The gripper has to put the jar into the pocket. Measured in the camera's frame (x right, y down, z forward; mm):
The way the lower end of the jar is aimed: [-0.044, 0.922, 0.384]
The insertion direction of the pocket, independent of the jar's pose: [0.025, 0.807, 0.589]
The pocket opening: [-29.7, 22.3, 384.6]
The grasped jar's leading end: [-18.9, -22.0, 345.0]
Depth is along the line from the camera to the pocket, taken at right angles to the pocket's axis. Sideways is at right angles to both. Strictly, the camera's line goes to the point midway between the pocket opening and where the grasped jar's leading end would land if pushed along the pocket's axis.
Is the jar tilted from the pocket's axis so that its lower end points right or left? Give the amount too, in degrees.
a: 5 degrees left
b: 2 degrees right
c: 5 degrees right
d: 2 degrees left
a
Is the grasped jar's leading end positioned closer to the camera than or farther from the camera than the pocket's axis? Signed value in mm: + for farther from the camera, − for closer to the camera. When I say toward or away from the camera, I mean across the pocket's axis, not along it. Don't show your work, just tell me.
-7
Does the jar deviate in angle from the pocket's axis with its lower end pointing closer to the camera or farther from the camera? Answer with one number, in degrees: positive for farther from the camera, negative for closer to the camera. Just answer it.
-13
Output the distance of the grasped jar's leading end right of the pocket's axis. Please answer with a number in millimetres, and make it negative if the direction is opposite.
12
